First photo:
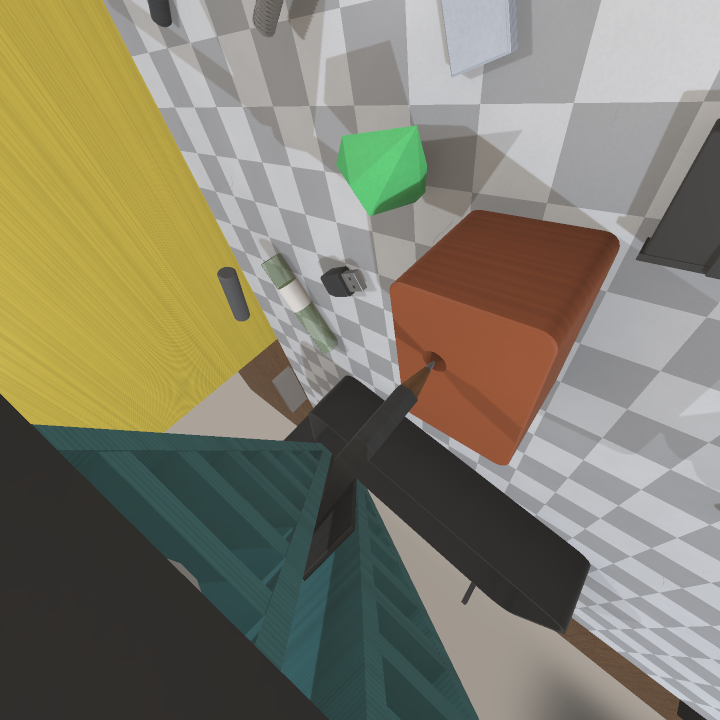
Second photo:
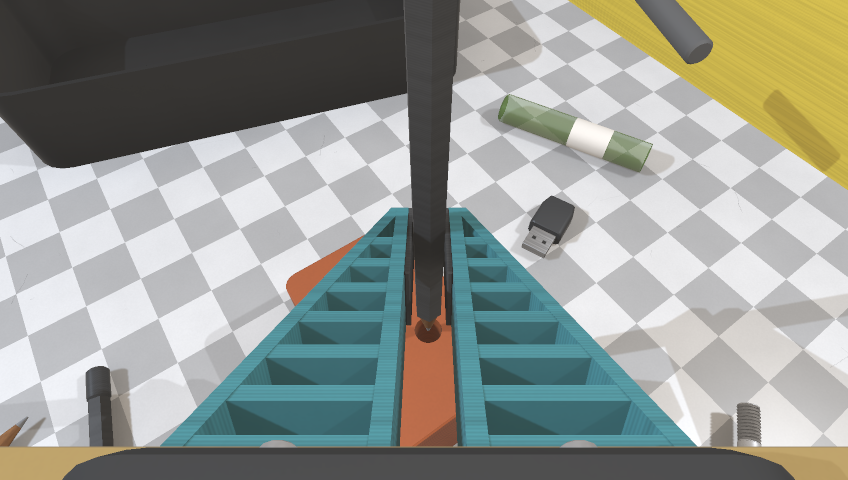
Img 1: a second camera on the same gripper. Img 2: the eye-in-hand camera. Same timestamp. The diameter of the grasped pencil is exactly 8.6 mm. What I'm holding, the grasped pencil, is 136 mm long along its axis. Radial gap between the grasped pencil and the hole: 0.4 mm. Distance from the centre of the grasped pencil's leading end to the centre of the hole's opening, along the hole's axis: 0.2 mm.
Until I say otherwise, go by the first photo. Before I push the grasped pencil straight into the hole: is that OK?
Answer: Yes. It's lined up and straight, so slide it straight in.
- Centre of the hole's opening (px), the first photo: (434, 361)
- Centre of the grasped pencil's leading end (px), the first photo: (434, 361)
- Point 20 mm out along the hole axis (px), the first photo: (399, 402)
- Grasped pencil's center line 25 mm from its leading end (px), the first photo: (389, 414)
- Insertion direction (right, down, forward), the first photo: [0.64, -0.65, 0.42]
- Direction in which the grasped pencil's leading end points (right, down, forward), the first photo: [0.64, -0.65, 0.41]
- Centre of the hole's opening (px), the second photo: (428, 330)
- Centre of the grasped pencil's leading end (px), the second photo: (428, 329)
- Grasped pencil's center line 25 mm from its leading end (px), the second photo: (428, 296)
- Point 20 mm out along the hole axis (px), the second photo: (428, 304)
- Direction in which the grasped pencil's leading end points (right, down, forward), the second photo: [0.00, 0.55, 0.83]
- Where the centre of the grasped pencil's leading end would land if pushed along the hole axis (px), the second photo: (428, 330)
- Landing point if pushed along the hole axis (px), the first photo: (434, 361)
